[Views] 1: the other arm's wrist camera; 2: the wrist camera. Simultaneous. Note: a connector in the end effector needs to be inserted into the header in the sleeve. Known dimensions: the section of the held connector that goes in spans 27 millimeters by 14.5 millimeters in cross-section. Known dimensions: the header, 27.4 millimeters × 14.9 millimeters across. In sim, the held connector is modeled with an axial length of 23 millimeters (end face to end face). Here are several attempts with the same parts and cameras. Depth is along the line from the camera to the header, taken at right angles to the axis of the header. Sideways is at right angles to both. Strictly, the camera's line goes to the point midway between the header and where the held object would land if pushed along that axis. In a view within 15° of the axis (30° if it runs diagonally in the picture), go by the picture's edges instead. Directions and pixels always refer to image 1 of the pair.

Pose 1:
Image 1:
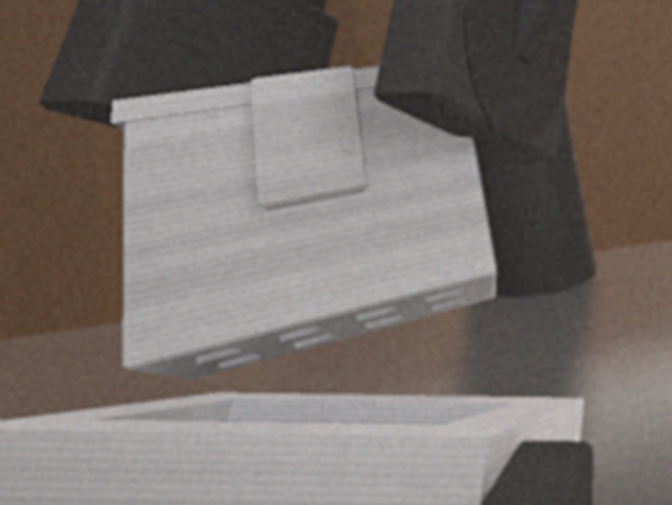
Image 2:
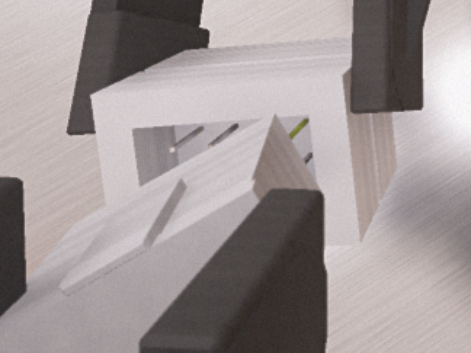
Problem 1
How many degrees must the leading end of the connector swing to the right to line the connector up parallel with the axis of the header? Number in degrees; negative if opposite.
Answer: -16
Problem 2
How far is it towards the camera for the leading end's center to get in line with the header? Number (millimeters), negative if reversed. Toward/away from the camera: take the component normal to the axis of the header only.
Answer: 2
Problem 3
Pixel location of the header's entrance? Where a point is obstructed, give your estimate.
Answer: [326, 410]

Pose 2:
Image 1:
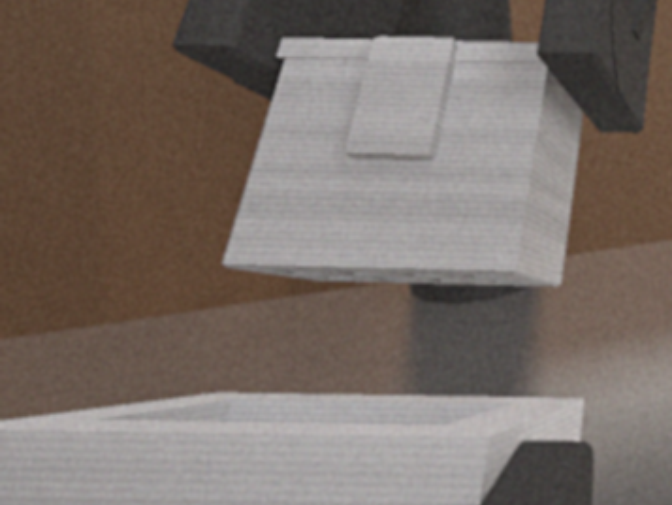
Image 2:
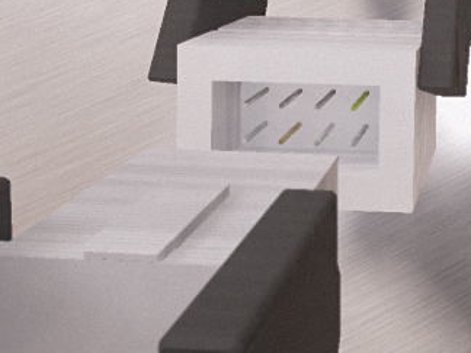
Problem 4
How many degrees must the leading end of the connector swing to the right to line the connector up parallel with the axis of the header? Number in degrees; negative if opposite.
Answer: 1
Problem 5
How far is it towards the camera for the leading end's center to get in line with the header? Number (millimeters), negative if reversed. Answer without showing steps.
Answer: 4
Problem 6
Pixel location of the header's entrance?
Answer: [326, 410]

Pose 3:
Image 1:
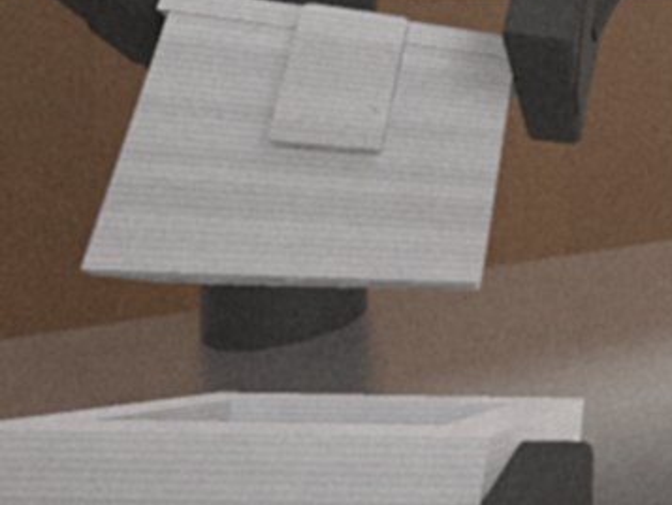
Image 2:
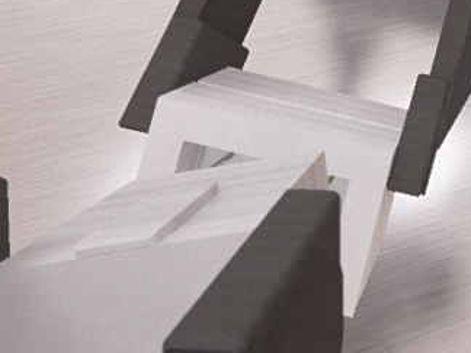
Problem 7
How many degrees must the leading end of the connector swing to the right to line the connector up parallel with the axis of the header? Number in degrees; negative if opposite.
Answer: 0
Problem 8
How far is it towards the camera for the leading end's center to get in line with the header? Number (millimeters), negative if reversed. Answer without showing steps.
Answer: -3
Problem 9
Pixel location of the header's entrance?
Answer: [326, 410]

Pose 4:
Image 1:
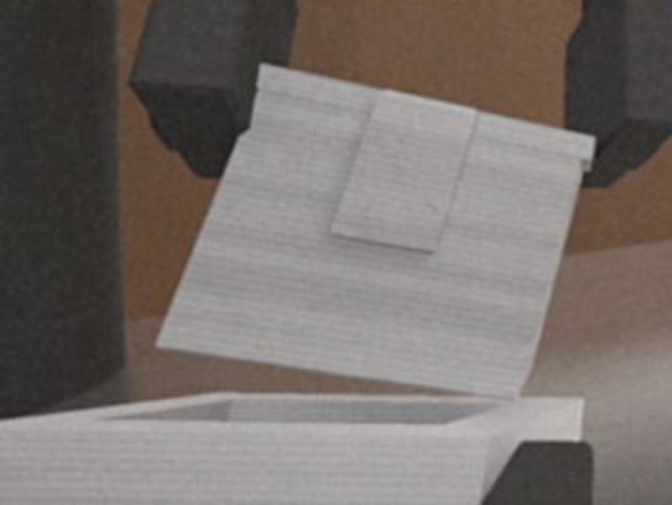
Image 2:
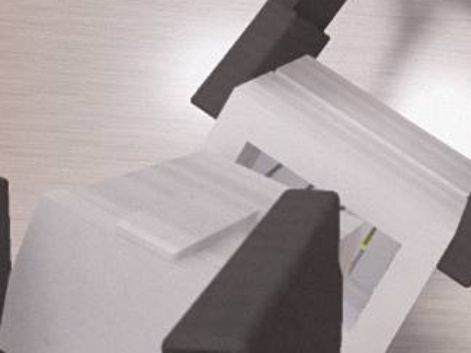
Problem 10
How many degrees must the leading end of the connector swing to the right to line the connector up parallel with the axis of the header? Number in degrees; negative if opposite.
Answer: 7
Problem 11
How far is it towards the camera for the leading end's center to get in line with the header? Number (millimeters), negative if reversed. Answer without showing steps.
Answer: -2
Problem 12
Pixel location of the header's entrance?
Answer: [326, 410]
